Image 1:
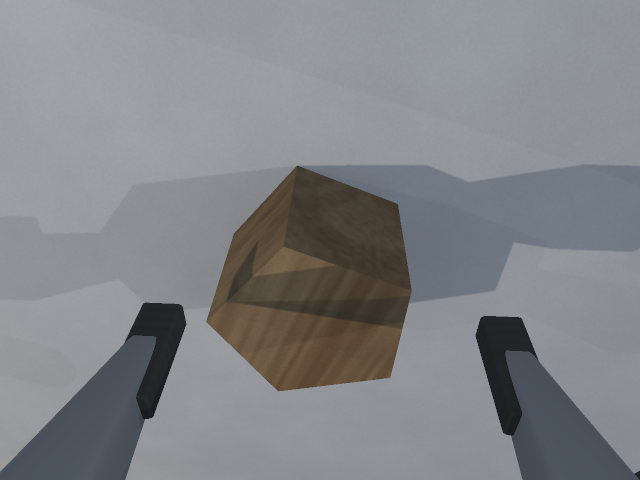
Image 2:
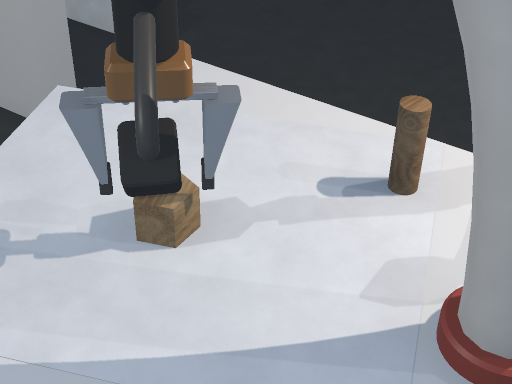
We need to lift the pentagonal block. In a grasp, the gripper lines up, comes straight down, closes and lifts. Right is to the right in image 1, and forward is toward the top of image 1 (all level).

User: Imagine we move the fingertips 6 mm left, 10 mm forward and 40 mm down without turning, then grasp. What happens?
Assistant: It slips out as the fingers close.

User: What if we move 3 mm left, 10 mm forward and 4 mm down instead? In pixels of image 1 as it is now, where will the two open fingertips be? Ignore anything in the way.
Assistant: [169, 270] and [468, 282]

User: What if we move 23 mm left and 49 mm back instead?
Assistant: [133, 430] and [364, 440]

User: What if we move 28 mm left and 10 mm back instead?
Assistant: [81, 339] and [355, 350]

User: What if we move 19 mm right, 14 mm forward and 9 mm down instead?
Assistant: [267, 244] and [565, 254]

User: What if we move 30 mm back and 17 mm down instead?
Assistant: [216, 345] and [446, 355]
